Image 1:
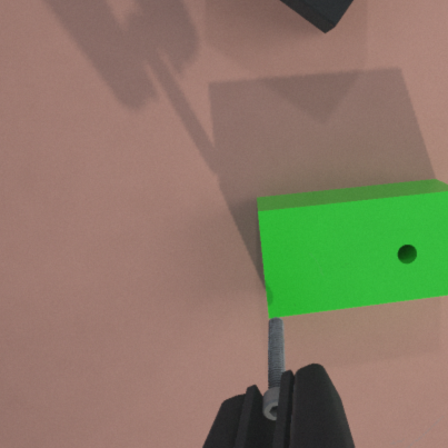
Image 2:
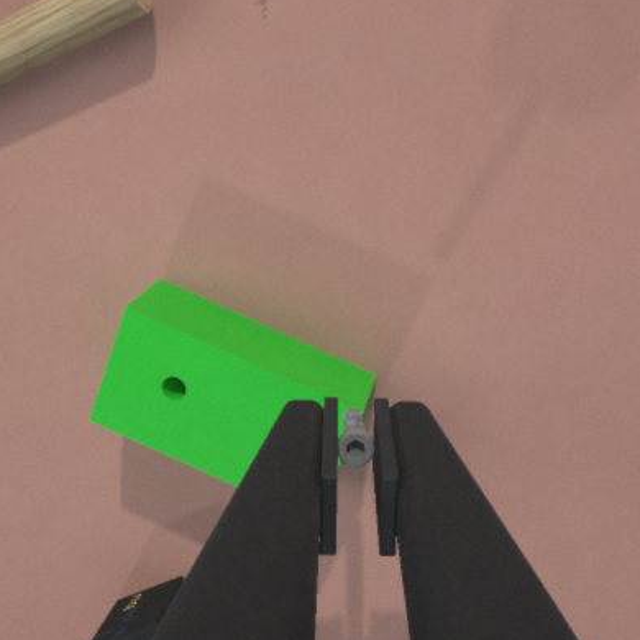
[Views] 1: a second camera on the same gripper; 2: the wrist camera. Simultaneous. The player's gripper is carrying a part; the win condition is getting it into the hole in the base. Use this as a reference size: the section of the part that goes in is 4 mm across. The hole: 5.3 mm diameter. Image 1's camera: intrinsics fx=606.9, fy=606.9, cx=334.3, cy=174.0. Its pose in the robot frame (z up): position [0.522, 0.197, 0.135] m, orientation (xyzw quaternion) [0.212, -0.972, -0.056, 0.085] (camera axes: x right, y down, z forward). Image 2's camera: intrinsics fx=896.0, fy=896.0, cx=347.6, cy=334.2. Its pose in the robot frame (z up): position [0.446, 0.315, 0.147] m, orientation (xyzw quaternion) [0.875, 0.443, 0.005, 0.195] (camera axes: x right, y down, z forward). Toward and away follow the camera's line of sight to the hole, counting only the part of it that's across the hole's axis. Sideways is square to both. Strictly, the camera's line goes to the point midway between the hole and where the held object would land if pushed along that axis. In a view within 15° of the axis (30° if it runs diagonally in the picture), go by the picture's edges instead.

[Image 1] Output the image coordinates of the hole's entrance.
(407, 254)
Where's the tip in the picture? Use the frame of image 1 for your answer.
(276, 322)
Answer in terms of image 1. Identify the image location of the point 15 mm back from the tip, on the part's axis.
(276, 365)
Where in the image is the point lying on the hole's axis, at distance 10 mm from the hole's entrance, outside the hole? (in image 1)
(417, 265)
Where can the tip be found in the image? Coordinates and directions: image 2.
(352, 417)
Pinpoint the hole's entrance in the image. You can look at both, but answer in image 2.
(173, 388)
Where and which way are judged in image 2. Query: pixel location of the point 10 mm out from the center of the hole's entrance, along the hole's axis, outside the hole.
(156, 409)
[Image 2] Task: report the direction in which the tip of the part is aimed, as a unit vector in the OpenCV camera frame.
[-0.01, -0.10, 0.99]
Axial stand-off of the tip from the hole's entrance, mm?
4 mm
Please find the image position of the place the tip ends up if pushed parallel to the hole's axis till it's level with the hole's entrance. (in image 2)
(355, 409)
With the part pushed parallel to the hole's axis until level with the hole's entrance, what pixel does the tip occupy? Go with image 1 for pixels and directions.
(275, 317)
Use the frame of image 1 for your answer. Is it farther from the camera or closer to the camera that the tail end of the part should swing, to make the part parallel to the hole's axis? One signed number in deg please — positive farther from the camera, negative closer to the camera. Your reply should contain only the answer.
-15
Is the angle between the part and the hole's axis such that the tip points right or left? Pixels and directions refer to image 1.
Right
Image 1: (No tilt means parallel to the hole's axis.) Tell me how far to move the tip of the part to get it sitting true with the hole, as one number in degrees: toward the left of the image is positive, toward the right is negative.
9°
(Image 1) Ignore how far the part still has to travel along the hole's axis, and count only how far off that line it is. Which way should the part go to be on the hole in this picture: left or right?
right
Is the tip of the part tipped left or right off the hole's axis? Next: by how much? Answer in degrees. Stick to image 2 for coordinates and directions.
1 degree left
